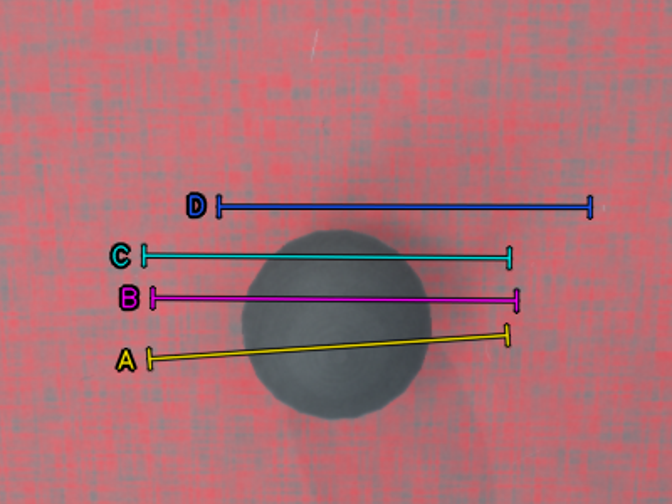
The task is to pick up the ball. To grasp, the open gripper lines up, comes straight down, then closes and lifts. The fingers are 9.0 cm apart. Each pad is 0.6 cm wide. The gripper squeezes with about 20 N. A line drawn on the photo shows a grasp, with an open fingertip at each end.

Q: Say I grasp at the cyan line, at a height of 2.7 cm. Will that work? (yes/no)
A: no
